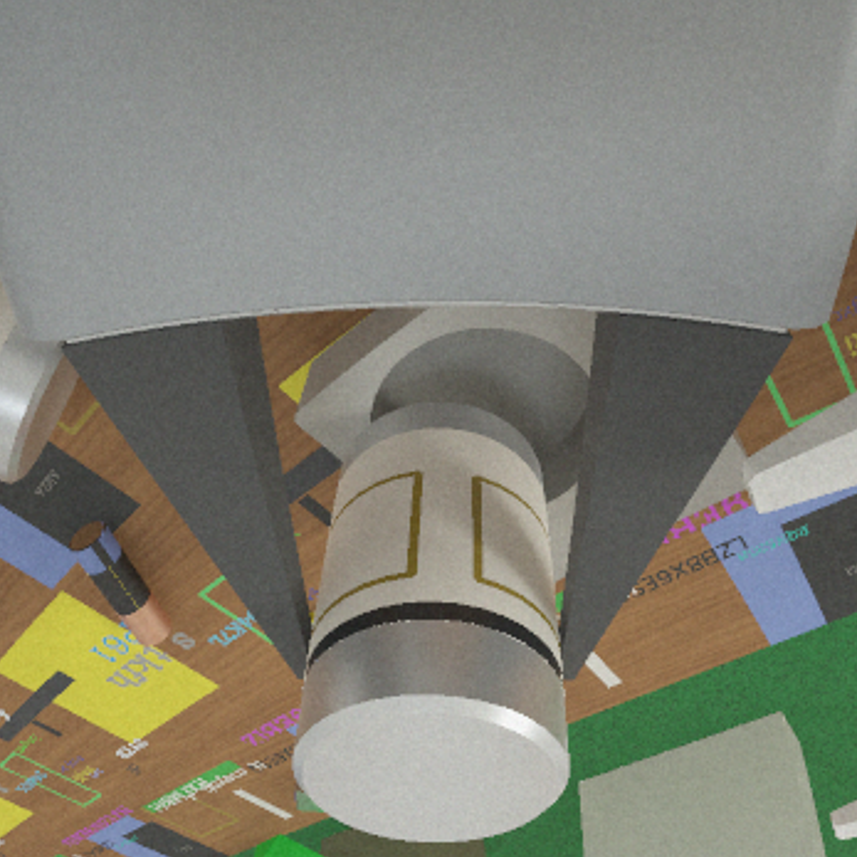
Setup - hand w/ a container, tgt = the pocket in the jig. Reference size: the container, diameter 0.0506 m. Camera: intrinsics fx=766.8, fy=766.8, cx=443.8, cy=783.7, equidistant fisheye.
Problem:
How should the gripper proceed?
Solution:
Shift the container 11 mm right and 16 mm towards the camera. Then guide it straight in.

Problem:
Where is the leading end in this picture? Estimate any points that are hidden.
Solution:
(441, 481)

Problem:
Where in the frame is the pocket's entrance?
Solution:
(487, 429)

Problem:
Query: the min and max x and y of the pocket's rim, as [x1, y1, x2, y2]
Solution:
[371, 328, 603, 516]

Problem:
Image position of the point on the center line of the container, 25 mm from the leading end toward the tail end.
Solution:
(438, 546)

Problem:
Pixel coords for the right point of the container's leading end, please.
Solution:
(533, 482)

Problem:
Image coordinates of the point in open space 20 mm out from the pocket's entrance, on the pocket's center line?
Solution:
(489, 479)

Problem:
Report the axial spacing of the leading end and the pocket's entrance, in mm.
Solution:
0

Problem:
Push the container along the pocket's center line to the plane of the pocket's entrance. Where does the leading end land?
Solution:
(441, 481)

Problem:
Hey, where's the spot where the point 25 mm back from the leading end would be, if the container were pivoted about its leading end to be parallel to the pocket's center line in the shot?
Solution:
(438, 546)
